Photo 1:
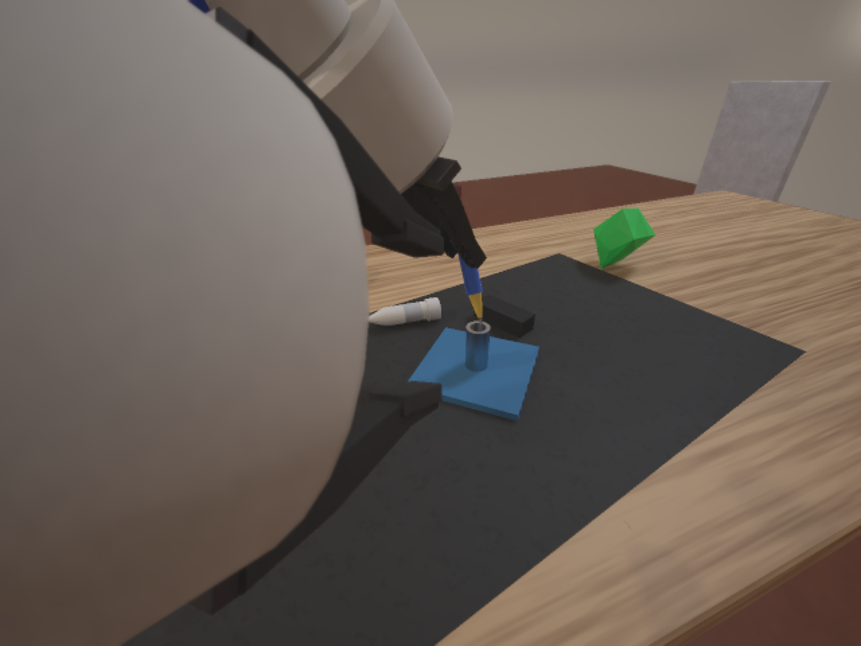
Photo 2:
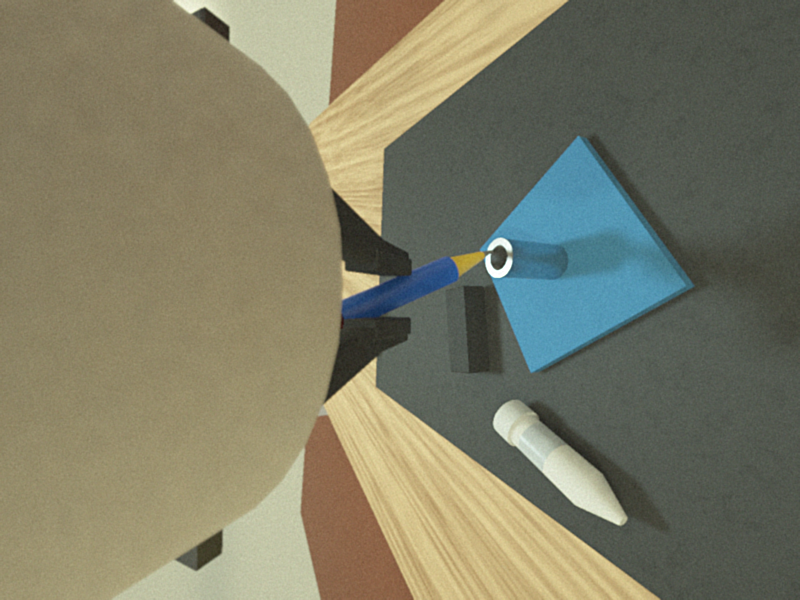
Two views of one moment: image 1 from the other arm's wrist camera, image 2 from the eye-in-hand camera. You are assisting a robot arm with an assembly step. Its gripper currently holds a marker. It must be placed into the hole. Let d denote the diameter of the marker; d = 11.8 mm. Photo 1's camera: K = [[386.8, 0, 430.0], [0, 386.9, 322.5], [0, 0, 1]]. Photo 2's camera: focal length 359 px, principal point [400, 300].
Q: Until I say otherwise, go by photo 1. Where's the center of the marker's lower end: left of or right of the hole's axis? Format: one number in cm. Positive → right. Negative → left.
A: 0.3

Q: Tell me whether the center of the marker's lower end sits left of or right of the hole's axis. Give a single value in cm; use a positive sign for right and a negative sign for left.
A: 0.3

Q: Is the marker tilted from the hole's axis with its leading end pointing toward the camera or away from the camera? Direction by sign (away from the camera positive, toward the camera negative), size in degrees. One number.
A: -18

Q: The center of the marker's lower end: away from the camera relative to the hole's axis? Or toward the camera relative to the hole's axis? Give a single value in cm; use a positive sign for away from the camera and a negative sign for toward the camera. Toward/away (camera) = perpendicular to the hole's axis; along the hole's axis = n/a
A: -0.2

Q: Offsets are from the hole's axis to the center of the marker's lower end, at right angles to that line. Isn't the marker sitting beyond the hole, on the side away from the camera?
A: No

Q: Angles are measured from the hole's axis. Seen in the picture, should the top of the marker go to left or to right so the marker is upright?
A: right

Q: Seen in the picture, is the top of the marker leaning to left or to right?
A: left
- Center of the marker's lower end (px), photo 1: [481, 325]
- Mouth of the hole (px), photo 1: [478, 327]
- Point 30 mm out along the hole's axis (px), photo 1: [479, 291]
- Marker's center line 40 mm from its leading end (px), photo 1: [470, 272]
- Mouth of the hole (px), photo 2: [498, 257]
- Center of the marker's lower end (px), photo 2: [492, 250]
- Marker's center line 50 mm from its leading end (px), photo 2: [401, 290]
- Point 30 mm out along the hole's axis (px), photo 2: [443, 253]
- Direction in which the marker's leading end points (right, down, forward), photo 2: [0.84, -0.38, 0.39]
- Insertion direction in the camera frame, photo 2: [0.90, 0.01, 0.44]
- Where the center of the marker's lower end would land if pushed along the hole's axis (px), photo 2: [497, 251]
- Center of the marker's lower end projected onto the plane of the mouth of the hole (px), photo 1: [481, 328]

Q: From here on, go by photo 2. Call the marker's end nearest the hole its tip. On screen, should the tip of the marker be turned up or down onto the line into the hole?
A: down

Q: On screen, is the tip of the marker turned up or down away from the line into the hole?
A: up
